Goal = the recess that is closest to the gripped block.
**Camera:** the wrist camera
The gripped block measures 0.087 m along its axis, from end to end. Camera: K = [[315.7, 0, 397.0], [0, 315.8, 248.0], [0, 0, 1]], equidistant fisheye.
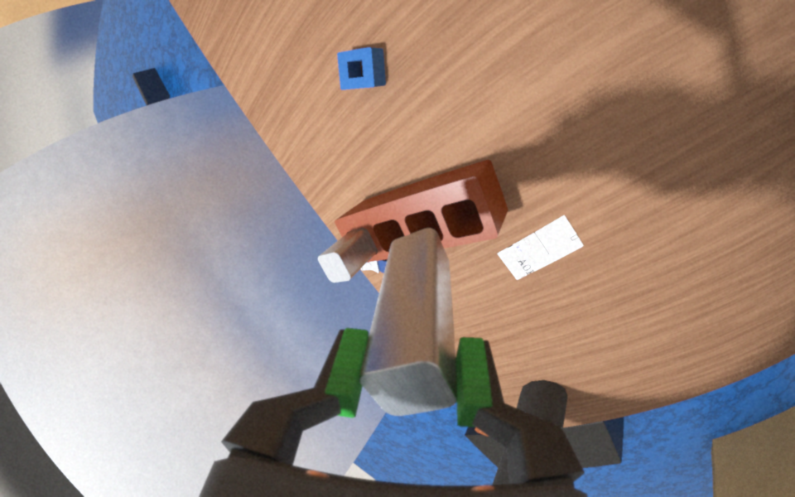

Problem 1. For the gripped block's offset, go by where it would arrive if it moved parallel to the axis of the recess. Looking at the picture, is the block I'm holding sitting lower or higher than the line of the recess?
higher
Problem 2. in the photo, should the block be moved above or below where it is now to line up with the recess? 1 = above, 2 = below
2
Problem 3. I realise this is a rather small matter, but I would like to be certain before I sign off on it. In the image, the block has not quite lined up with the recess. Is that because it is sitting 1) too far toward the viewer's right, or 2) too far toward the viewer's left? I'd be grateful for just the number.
2
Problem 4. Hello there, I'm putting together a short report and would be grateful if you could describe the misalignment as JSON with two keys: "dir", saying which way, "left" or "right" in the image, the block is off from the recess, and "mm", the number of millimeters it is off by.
{"dir": "left", "mm": 4.0}
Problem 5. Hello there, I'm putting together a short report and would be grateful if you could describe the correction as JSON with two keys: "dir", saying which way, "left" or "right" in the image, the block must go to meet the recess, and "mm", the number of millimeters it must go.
{"dir": "right", "mm": 4.0}
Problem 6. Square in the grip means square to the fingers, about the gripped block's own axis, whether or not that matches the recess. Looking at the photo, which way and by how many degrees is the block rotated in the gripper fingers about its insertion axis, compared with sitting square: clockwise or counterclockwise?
counterclockwise, 26.2°
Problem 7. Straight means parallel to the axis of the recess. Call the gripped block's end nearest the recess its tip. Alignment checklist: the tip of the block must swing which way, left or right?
right
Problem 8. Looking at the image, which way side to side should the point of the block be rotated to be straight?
Right
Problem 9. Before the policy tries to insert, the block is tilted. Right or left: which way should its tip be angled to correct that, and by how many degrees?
Right, 21.2 degrees
